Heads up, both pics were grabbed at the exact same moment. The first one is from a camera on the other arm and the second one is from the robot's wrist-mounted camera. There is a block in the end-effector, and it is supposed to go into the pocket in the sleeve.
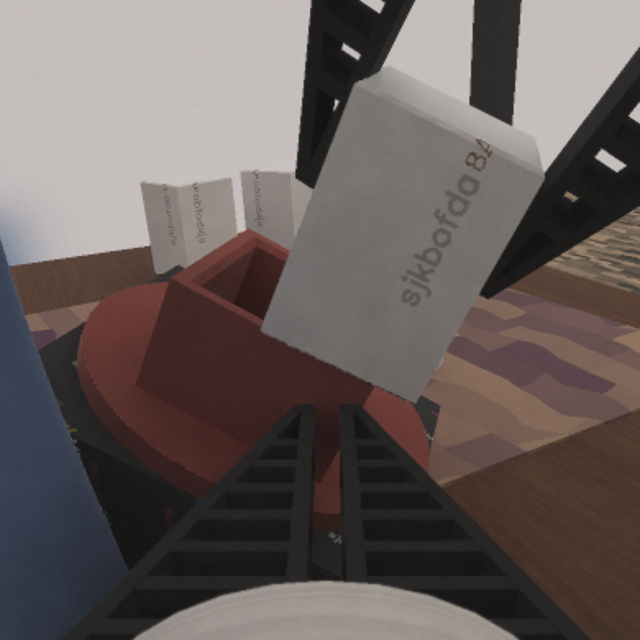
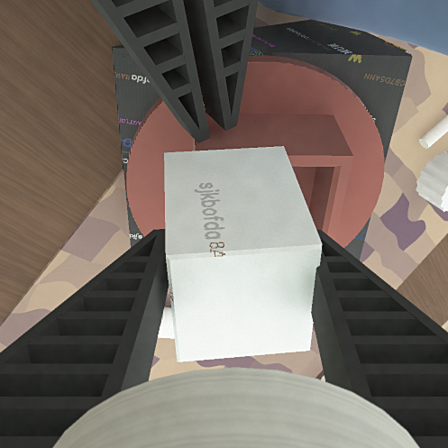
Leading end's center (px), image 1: (351, 336)
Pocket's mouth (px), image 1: (303, 298)
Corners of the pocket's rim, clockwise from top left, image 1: (199, 282), (258, 240), (388, 311), (358, 367)
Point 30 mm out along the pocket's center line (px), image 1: (347, 200)
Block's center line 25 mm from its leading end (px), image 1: (390, 254)
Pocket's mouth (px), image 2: (268, 220)
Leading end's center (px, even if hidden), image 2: (225, 199)
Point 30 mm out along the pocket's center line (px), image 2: (278, 270)
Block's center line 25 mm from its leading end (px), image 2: (232, 238)
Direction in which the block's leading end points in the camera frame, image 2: [-0.11, -0.62, 0.78]
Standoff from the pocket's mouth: 1.4 mm
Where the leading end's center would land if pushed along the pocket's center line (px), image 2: (225, 197)
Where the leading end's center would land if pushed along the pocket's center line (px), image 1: (349, 340)

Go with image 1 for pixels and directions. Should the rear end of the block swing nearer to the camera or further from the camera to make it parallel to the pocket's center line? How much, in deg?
2° further

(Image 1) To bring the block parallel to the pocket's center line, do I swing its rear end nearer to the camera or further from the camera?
Further

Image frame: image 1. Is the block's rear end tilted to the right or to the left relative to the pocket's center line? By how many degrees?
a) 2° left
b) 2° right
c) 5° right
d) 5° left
a

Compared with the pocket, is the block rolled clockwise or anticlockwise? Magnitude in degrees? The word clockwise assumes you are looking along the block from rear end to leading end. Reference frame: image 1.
3° anticlockwise

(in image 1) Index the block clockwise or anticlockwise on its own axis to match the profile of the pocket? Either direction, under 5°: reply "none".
none

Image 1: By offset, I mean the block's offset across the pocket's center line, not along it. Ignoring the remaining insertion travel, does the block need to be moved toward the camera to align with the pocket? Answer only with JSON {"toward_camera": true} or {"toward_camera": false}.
{"toward_camera": false}

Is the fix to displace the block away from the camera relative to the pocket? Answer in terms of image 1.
Yes

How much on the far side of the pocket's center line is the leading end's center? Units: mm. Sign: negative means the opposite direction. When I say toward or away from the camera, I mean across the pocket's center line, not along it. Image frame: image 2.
-14.1

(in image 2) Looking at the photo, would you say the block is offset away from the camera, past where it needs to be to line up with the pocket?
No
